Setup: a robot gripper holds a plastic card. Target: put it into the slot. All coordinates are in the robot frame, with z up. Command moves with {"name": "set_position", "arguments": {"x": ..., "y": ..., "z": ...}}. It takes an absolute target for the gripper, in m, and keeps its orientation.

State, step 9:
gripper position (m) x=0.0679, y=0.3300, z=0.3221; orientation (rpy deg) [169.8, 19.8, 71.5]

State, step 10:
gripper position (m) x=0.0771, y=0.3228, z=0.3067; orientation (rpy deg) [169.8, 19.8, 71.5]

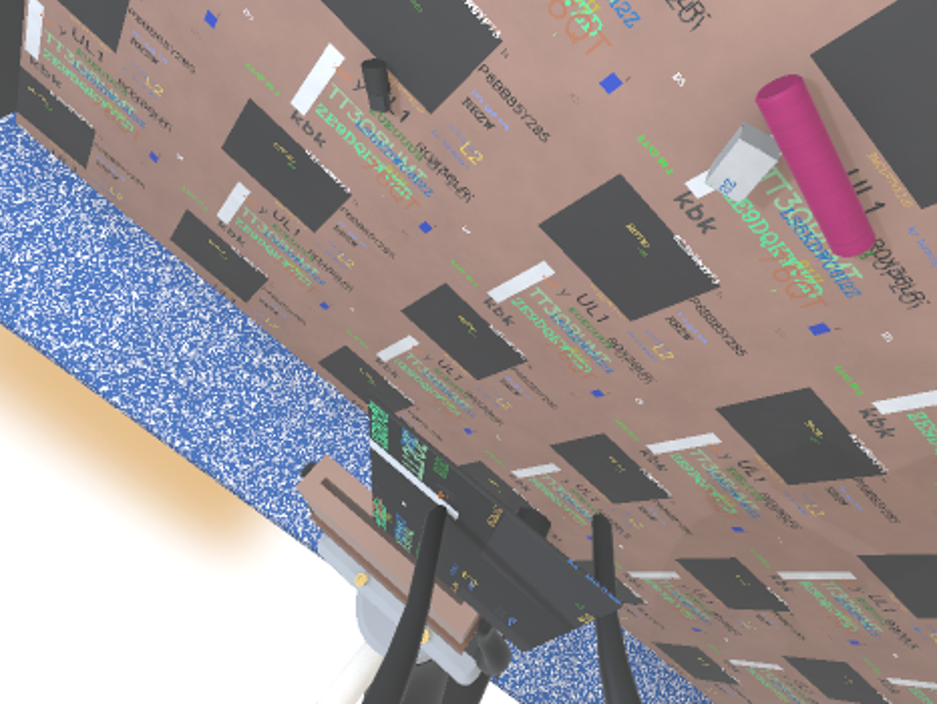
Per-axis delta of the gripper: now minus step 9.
x=0.0092, y=-0.0072, z=-0.0154
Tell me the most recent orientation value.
[169.8, 19.8, 71.5]
